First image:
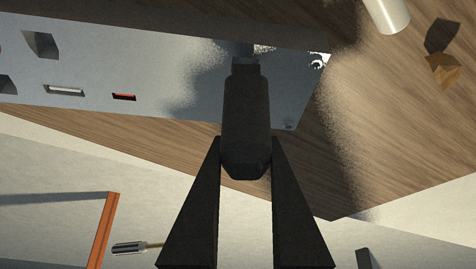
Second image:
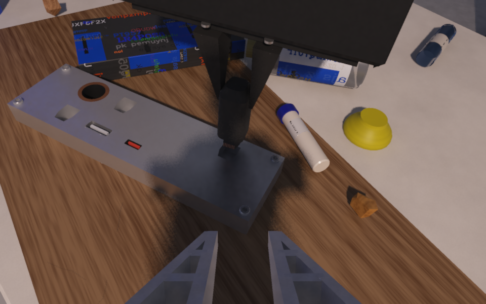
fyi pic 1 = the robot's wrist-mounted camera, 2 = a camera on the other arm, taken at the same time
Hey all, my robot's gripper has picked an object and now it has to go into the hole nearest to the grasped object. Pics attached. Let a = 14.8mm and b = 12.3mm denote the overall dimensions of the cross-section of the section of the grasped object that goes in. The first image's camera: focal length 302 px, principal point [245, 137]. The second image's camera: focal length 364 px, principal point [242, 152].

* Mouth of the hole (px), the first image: [243, 69]
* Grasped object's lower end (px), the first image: [246, 76]
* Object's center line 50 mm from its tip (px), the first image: [245, 169]
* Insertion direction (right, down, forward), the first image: [0.01, -0.82, 0.58]
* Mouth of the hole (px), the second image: [228, 151]
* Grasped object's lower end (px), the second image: [232, 140]
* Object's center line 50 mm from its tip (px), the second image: [237, 85]
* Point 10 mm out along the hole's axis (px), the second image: [228, 142]
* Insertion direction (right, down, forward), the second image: [-0.08, 0.65, 0.76]
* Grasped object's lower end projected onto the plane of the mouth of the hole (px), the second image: [231, 148]
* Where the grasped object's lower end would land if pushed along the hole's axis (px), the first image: [246, 64]

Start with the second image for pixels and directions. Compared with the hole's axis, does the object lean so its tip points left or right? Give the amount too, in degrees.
0°

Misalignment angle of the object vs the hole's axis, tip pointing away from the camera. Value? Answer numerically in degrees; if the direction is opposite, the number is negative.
-1

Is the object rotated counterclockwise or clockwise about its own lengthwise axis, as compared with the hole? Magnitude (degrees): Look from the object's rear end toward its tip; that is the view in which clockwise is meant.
Counterclockwise, 8°

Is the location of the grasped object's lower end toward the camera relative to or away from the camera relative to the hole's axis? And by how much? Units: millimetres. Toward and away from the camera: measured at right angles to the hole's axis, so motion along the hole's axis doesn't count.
Away, 3.0 mm

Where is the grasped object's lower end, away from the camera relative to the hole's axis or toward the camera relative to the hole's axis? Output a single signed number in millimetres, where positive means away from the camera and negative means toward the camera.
3.0

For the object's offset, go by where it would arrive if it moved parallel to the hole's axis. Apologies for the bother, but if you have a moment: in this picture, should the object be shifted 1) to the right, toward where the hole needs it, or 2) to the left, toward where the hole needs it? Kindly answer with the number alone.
2

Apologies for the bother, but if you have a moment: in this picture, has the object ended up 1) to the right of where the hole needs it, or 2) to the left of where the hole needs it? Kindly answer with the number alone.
1

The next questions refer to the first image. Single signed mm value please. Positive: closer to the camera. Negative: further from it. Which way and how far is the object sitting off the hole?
3.6

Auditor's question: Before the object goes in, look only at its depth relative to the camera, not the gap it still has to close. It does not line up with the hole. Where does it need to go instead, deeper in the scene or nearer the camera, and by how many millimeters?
Deeper in the scene, 3.6 mm
